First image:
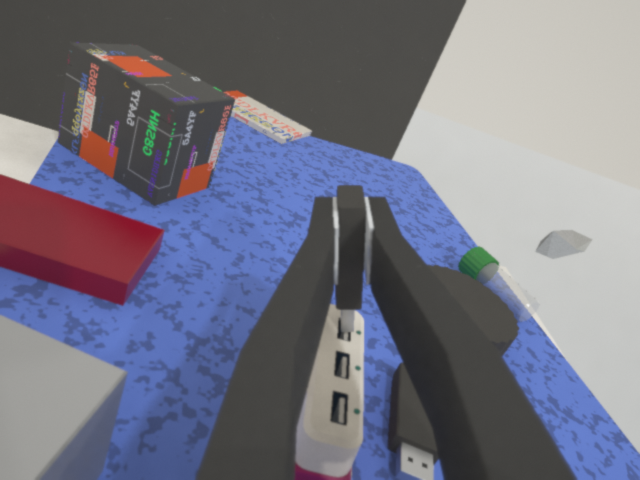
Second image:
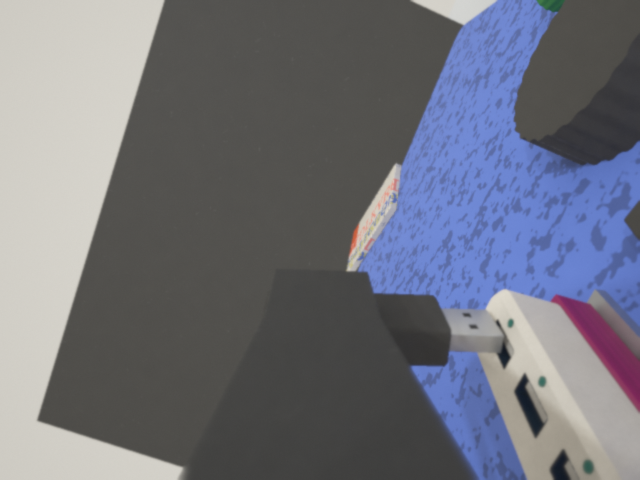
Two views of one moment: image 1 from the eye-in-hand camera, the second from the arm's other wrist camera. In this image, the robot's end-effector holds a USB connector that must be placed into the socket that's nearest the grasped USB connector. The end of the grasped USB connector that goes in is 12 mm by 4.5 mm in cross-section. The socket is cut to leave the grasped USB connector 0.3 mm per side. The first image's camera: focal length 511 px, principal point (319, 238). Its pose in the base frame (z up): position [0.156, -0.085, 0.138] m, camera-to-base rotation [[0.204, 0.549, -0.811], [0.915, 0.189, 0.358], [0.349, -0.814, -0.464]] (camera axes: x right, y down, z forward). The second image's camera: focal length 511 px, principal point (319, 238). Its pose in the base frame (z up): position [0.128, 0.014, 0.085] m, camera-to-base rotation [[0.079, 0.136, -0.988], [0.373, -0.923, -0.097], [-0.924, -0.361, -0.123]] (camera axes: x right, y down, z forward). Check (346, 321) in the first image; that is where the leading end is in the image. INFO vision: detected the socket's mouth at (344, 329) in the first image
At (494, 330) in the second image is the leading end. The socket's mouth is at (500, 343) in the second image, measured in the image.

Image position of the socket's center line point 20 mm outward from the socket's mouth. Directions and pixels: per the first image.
(360, 285)

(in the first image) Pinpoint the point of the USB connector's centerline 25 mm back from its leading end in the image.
(348, 265)

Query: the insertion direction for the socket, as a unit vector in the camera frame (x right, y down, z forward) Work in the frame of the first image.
[-0.25, 0.85, 0.47]

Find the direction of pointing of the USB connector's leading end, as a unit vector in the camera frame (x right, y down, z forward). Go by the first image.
[0.00, 0.87, 0.50]

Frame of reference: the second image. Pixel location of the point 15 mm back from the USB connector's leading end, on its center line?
(427, 328)

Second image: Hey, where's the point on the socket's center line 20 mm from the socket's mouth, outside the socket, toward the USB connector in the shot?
(414, 319)

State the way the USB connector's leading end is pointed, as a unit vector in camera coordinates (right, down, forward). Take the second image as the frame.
[1.00, 0.03, 0.01]

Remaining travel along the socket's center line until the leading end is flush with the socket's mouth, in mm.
0.7 mm

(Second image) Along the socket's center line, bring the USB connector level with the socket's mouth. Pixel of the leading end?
(497, 331)

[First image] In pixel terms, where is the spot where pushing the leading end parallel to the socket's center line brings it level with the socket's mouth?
(346, 323)

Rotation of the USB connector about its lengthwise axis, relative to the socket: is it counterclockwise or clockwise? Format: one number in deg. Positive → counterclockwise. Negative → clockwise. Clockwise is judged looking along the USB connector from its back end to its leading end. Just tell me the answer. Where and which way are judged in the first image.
5

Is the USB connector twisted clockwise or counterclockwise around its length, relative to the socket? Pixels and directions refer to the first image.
Counterclockwise

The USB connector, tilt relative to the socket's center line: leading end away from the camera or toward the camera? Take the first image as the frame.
Away

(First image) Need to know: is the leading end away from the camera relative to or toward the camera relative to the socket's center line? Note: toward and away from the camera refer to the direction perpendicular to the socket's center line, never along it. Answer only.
Away

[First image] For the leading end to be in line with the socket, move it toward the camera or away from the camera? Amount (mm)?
3.8 mm toward

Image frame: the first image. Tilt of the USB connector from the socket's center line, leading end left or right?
Right

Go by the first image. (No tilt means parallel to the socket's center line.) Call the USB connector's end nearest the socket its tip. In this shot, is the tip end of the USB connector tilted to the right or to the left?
It's tilted to the right.

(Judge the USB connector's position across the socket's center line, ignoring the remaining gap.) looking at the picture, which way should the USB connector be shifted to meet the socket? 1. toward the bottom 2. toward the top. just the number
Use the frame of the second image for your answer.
1
